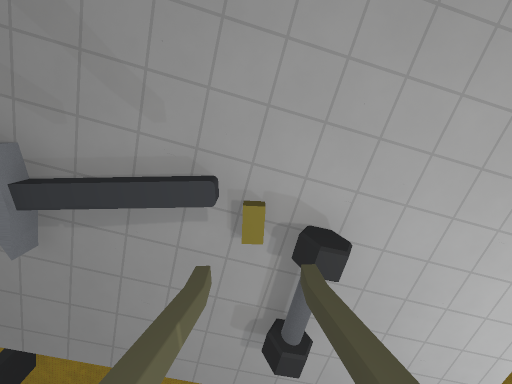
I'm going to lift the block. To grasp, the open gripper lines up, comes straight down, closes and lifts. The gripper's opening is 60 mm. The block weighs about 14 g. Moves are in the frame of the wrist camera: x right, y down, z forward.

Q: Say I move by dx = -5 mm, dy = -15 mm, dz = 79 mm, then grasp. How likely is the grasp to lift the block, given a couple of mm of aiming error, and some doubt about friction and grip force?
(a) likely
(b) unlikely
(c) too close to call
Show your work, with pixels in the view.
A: Open fingertips: (221, 232) and (280, 231)
Their height above the table: 22 mm
Way in: clear.
Between the pads: nothing. They close 7 mm short of it.
Answer: b

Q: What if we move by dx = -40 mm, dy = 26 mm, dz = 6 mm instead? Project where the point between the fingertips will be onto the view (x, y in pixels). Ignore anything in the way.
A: (198, 309)

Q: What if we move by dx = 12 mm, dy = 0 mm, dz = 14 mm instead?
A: (271, 267)

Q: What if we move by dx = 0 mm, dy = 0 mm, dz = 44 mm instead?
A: (255, 255)
